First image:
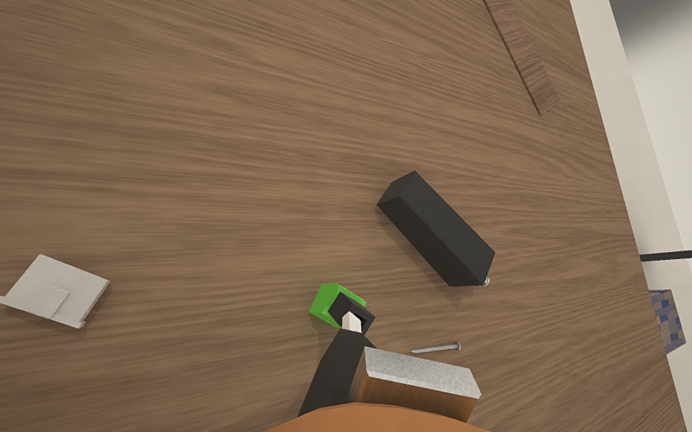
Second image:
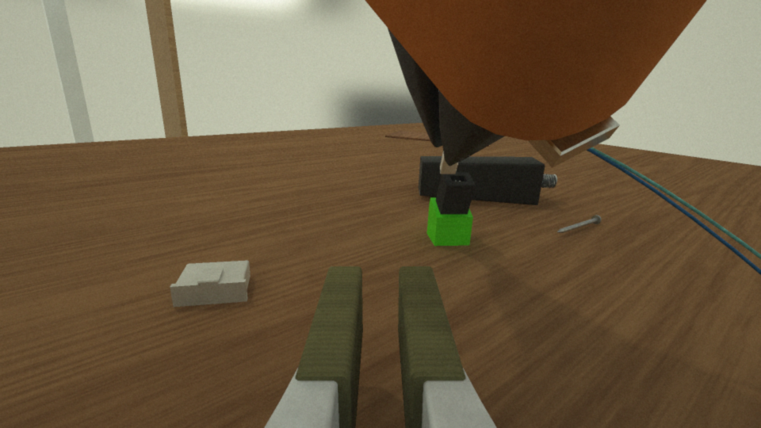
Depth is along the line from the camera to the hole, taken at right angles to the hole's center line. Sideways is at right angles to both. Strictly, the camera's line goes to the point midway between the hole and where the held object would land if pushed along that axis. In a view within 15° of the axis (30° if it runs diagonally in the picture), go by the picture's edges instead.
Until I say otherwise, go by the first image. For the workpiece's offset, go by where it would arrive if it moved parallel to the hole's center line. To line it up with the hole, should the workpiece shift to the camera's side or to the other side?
the other side
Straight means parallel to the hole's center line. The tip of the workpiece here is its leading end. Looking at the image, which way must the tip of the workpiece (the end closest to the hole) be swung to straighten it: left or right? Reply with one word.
left
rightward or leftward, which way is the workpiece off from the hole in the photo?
leftward
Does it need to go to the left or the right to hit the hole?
right
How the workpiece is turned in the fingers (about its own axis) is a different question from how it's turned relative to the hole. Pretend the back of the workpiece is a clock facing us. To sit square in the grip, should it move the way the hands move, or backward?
It should move backward, 30°.
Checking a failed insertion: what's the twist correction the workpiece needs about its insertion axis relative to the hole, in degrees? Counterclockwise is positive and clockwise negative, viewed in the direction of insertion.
7°
